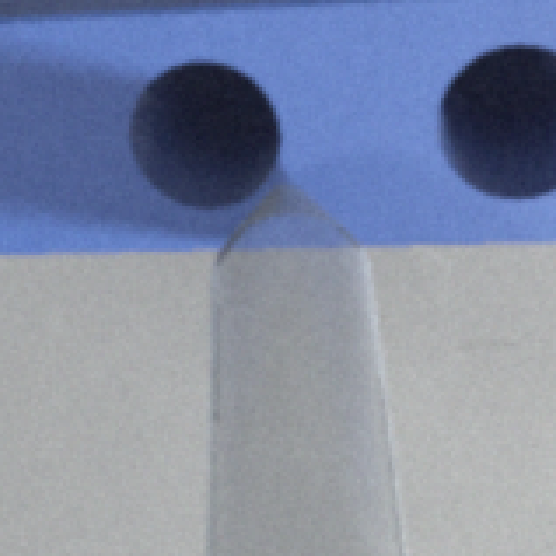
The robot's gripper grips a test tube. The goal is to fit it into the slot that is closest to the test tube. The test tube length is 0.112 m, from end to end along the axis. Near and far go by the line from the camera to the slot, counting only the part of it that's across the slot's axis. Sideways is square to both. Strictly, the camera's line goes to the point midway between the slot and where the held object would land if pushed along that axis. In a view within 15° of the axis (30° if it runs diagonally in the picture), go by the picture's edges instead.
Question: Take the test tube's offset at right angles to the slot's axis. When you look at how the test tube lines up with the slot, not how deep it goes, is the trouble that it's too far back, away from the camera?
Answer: Yes
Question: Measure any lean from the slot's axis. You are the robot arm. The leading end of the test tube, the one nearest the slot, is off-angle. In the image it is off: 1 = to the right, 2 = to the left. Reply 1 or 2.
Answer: 2
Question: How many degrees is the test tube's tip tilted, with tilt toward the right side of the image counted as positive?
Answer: -15°
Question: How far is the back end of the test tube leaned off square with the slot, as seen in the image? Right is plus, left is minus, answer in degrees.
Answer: 15°
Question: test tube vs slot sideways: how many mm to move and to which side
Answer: 14.5 mm, left
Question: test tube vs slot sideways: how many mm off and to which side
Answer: 14.5 mm, right
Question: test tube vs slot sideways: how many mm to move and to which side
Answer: 14.5 mm, left
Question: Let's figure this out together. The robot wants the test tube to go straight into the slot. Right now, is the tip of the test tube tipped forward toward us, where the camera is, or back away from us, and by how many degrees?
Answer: Forward toward us, 12 degrees.
